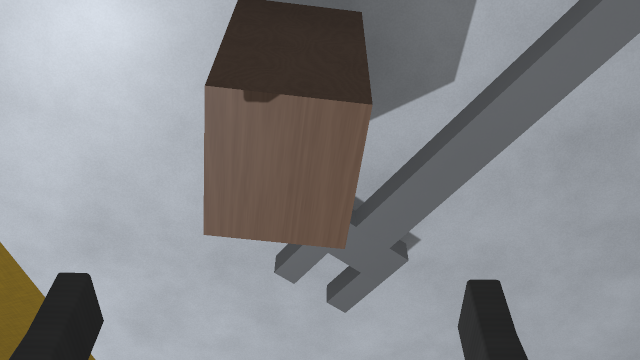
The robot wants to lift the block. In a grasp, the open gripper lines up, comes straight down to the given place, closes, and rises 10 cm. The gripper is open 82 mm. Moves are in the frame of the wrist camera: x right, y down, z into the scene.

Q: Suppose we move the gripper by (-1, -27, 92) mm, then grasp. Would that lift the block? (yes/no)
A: yes

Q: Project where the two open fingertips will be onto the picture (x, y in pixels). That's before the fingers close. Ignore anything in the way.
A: (184, 179) and (400, 183)
